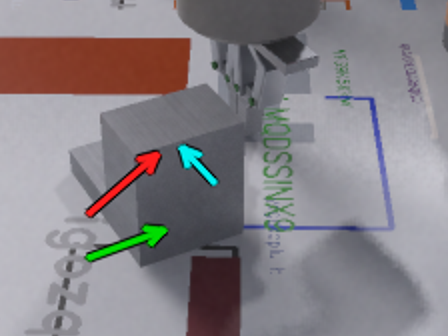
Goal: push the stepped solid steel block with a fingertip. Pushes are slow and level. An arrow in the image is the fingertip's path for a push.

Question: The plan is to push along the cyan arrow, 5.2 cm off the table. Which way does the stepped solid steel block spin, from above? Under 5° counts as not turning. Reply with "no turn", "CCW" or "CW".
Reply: no turn
